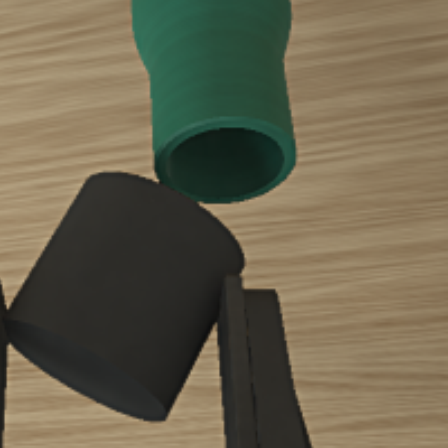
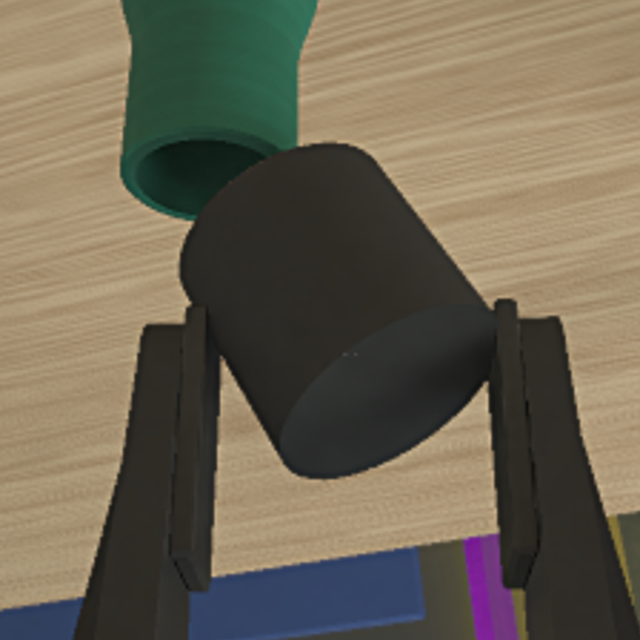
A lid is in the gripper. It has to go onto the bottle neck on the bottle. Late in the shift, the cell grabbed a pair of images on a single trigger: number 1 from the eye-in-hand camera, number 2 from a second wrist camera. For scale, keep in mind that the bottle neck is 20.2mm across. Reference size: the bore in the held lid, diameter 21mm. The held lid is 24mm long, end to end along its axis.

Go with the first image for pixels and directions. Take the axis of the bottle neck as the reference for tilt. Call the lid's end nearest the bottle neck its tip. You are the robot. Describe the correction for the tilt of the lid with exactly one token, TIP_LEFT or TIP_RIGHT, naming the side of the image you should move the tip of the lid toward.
TIP_LEFT
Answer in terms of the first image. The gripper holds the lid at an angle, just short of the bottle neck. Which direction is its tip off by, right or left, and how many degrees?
Right, 29 degrees
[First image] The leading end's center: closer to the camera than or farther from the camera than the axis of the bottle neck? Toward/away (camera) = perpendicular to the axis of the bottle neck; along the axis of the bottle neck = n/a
farther
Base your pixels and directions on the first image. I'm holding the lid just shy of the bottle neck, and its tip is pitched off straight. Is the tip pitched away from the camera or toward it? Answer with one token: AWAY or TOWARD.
TOWARD
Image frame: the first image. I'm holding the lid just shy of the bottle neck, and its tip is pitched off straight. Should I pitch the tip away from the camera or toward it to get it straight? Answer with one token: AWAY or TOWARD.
AWAY
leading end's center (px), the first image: [163, 225]
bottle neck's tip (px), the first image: [224, 164]
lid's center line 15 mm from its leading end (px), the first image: [112, 316]
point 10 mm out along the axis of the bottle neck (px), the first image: [230, 223]
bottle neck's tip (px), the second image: [208, 180]
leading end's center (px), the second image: [284, 231]
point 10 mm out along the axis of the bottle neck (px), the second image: [204, 258]
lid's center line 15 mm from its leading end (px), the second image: [351, 331]
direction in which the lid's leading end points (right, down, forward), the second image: [-0.47, -0.67, 0.57]
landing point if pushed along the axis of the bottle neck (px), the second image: [285, 165]
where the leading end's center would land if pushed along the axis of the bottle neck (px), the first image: [160, 177]
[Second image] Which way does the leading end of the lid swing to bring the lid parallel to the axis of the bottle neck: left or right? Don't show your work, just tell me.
right
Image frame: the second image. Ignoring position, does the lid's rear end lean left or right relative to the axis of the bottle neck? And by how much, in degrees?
27 degrees right
